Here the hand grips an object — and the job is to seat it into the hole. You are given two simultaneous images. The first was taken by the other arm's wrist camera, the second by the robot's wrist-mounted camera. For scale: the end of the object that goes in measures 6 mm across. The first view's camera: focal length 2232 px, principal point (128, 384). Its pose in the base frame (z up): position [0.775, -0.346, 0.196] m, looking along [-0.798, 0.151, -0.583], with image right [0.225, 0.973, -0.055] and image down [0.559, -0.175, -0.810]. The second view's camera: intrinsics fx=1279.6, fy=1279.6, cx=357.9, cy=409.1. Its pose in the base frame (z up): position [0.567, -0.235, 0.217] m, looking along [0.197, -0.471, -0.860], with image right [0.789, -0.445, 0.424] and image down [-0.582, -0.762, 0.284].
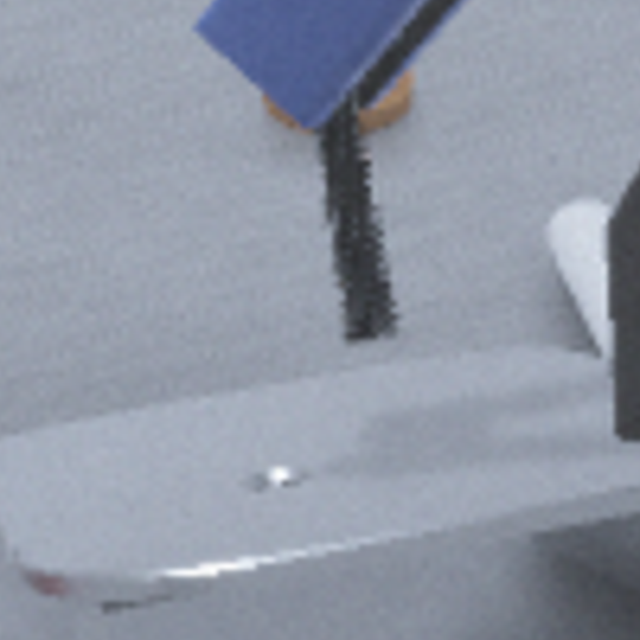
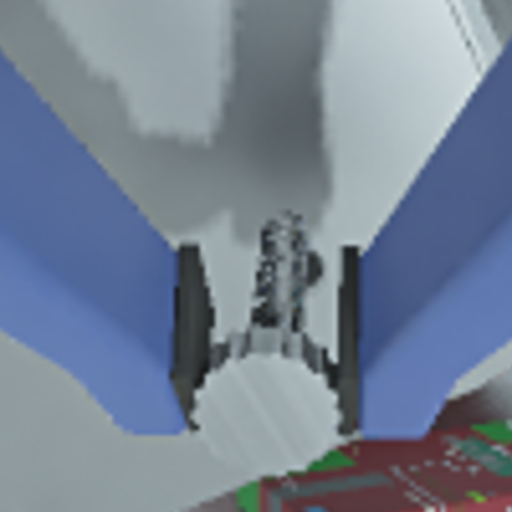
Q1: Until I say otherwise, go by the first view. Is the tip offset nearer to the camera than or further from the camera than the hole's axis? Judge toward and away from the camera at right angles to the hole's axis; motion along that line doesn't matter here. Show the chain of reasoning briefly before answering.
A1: The first view: tip at (372, 338), hole at (276, 478)
The second view: tip at (286, 233), hole at (299, 272)
Let g be the gap along the axis, d the offset away from the first view's camera, and s the offset to the right in the first view
s ≈ 11.3 mm
In the first view it looks 12.2 mm out along the axis: 0.98 g + 0.19 d = 12.2
In the second view it looks -2.0 mm across the axis (right is positive): -0.95 d - 0.32 s = -2.0
Solving: g = 12.8 mm, d = -1.7 mm
So: Nearer

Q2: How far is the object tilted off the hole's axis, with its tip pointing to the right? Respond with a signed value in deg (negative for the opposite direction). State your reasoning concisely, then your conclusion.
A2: Tip at (372, 338)
20 mm back along its center line: (339, 136)
If it were straight, that would be at (343, 135)
The difference has a component of 4.1 px to the left
At about 10.42 px/mm, that's 4.1 / 10.42 = 0.4 mm
Its tail end leans asin(0.4 / 20) = 1° that way, so its tip points to the right
So: +1

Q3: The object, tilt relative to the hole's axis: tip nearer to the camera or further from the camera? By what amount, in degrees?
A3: 0°
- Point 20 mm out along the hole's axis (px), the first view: (247, 281)
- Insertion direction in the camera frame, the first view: [0.15, 0.98, 0.14]
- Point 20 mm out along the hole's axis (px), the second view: (293, 342)
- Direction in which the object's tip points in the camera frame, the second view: [0.00, -0.54, 0.84]
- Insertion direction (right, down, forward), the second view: [0.00, -0.53, 0.85]
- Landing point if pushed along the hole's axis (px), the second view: (290, 194)
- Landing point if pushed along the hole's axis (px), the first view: (390, 465)
